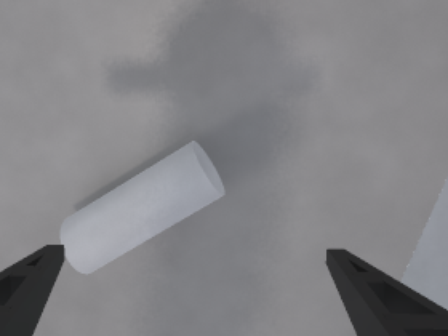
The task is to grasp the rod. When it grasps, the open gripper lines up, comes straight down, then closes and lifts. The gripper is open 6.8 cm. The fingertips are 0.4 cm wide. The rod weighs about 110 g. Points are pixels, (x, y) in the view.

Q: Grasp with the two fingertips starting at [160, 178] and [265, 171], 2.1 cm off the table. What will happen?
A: A finger hits the rod on the way in.
